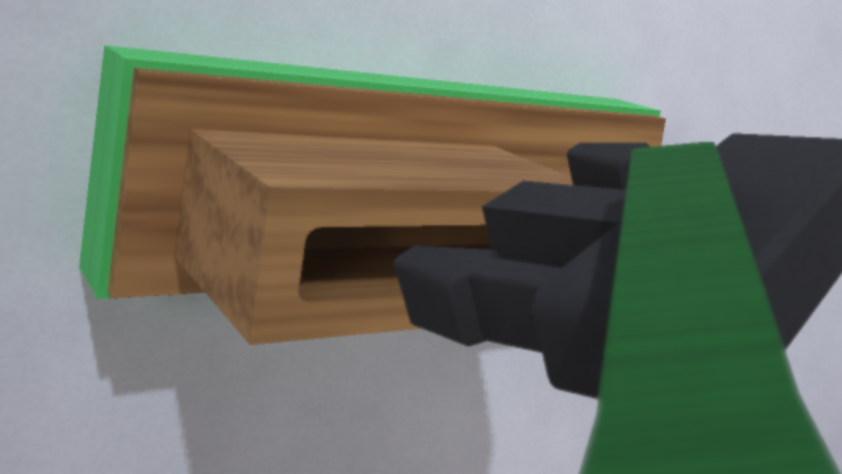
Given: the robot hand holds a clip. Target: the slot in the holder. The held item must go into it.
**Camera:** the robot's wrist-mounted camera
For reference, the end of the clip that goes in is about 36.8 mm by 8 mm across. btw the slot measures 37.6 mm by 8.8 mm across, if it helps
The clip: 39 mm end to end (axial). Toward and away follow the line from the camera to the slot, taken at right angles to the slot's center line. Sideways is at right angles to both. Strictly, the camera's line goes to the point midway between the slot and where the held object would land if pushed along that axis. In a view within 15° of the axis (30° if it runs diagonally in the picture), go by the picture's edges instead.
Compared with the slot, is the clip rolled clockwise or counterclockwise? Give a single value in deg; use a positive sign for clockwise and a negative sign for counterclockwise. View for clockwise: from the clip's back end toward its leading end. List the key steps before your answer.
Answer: Across its leading end, its midline runs from (499, 192) to (513, 254)
Matched to the slot, that would run from (508, 189) to (505, 257)
So it's rolled about 22° counterclockwise
So: -22
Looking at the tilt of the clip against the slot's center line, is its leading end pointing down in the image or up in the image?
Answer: Down
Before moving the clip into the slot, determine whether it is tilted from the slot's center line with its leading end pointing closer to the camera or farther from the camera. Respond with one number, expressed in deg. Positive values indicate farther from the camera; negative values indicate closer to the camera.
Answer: -11
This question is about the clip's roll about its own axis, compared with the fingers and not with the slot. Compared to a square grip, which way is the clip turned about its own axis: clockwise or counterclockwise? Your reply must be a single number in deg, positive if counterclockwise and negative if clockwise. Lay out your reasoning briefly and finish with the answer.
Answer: Across its leading end, its midline runs from (499, 192) to (513, 254)
Square in the fingers, that would run from (499, 193) to (514, 253)
So it's rolled about 1° clockwise
So: -1
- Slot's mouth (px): (453, 259)
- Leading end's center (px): (506, 223)
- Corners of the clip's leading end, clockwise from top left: (392, 259), (582, 140), (593, 196), (411, 327)
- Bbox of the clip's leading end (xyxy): [392, 140, 593, 327]
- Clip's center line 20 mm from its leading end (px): (649, 241)
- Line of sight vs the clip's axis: 49 deg
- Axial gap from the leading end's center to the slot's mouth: 10.4 mm
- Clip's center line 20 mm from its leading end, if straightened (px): (608, 276)
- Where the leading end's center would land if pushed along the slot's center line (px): (464, 201)
